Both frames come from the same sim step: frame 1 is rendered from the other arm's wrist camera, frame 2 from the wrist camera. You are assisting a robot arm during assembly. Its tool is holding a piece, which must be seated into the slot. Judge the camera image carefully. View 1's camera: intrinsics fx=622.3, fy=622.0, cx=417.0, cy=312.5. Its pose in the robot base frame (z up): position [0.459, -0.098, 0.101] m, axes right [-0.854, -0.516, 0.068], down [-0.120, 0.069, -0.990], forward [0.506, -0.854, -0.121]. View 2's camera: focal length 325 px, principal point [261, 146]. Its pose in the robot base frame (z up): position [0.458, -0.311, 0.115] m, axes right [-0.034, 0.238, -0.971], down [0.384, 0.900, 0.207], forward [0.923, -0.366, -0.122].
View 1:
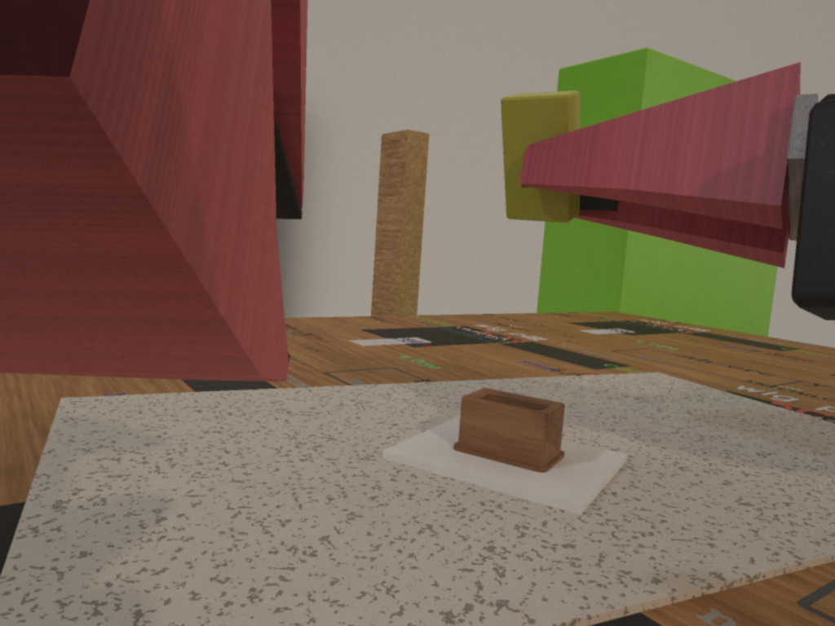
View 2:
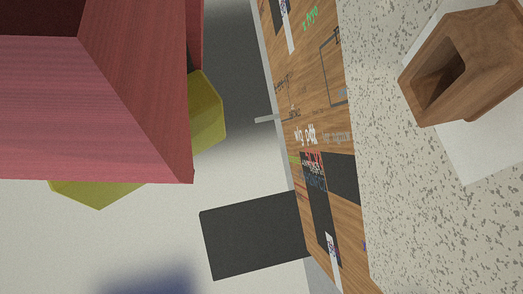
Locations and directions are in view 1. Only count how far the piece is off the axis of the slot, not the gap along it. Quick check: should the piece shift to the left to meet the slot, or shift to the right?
It should shift to the left.
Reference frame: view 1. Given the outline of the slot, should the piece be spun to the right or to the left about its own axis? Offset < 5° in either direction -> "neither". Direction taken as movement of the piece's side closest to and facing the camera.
neither
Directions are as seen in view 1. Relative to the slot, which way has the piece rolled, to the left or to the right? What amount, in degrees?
left, 1.8°
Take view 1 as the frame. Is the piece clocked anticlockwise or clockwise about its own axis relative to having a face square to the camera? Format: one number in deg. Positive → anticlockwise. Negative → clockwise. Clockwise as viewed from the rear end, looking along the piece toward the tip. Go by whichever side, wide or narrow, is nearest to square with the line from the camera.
-22.7
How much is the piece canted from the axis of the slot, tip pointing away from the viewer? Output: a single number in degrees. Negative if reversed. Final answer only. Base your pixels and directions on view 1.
18.8
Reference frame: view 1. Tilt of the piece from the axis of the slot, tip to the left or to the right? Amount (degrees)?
right, 6.5°
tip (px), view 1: [542, 217]
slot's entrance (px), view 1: [513, 400]
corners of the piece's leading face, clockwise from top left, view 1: [508, 219], [519, 211], [577, 214], [567, 223]
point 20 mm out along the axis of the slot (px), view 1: [517, 358]
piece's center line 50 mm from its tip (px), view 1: [539, 100]
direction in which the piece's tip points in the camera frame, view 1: [0.11, 0.91, 0.41]
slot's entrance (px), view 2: [431, 77]
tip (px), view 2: [215, 106]
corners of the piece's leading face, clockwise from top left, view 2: [201, 70], [222, 99], [226, 135], [209, 111]
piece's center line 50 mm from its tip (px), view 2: [76, 180]
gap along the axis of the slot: 85.2 mm
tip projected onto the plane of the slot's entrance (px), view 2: [435, 63]
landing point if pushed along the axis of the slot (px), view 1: [525, 401]
